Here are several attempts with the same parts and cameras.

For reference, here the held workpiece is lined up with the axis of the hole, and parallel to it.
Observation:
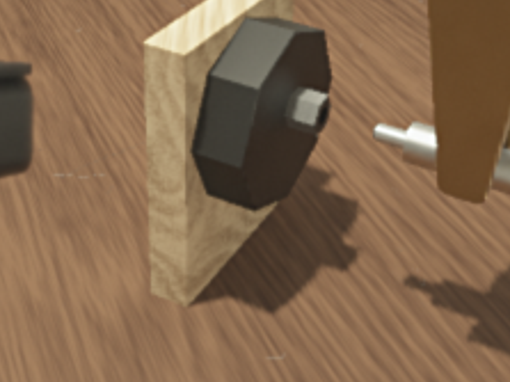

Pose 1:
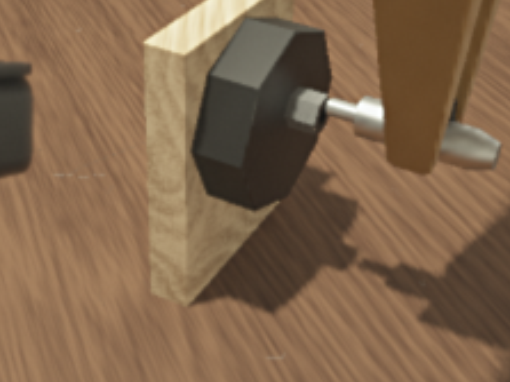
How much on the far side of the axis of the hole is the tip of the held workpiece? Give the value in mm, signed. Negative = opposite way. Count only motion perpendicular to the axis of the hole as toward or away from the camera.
-2.6

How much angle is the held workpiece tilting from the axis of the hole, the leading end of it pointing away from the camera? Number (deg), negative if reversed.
0

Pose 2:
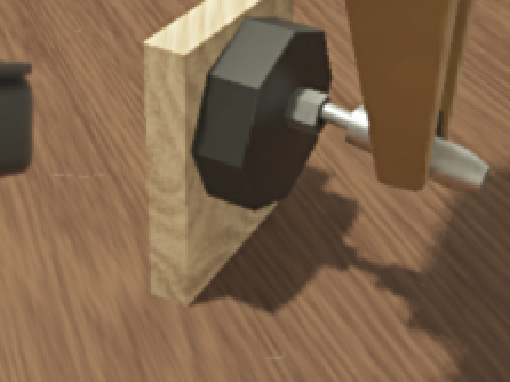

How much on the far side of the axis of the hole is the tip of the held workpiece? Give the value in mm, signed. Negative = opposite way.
-1.2

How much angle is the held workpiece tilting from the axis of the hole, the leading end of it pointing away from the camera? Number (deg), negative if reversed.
1

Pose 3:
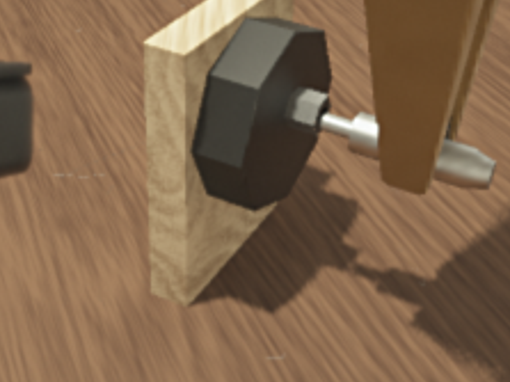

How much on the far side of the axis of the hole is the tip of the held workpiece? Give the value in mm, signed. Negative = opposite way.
-2.5

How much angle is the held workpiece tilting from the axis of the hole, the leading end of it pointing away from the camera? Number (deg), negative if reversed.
-2

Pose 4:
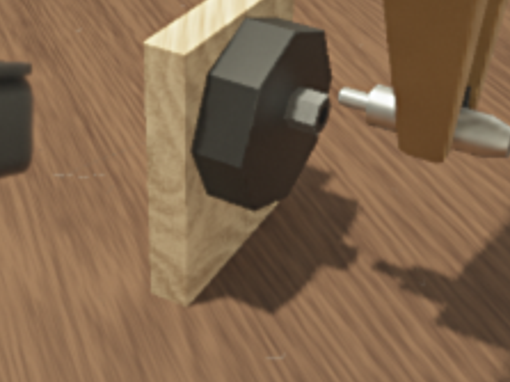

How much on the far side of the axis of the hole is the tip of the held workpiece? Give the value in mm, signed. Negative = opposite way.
-4.5

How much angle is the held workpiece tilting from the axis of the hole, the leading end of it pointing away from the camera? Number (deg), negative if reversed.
2

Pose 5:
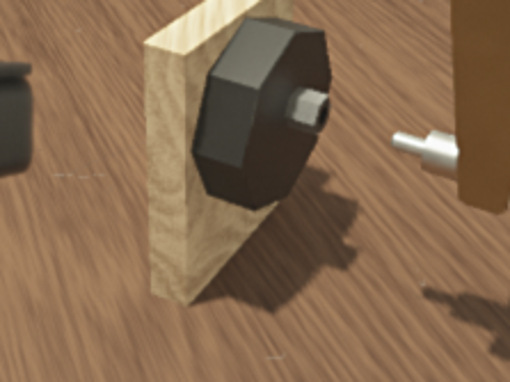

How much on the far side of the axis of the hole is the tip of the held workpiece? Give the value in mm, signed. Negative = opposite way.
-2.2

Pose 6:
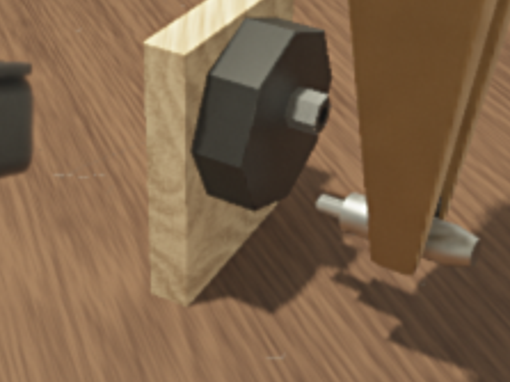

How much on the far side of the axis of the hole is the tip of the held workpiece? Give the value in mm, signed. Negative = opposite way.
14.8

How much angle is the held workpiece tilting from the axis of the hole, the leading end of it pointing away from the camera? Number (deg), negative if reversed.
9

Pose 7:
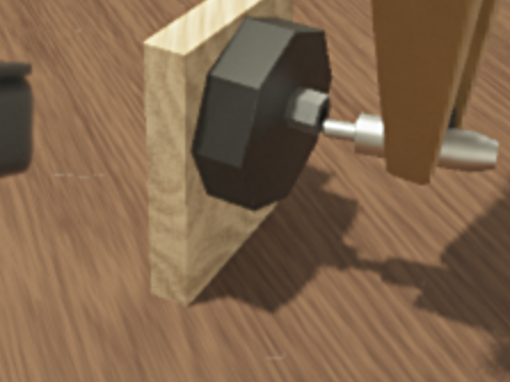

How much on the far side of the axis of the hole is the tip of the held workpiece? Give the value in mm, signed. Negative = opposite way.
2.4

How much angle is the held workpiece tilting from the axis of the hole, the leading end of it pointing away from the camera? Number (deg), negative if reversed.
-9
